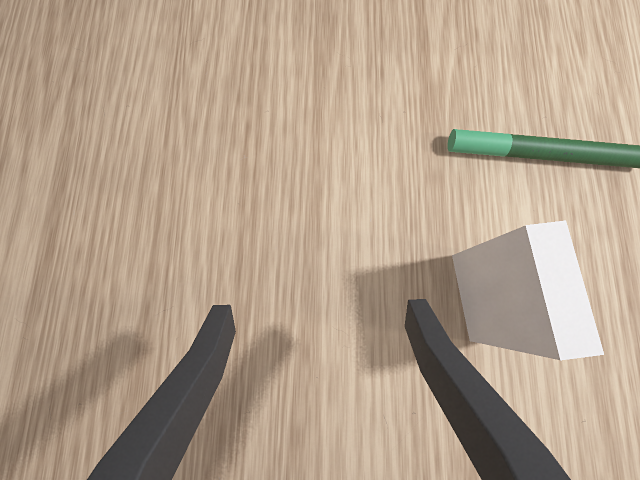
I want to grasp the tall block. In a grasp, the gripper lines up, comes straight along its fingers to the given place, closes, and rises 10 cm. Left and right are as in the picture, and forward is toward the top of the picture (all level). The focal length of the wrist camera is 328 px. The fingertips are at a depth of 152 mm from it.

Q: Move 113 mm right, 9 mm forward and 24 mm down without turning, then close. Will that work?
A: Yes

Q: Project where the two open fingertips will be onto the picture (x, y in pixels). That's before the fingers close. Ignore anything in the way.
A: [454, 299] and [602, 295]

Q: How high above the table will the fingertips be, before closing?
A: 51 mm

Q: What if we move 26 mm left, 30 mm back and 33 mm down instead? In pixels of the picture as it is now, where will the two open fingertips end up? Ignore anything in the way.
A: [198, 373] and [345, 369]

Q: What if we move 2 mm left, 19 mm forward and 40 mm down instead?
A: [249, 284] and [383, 280]
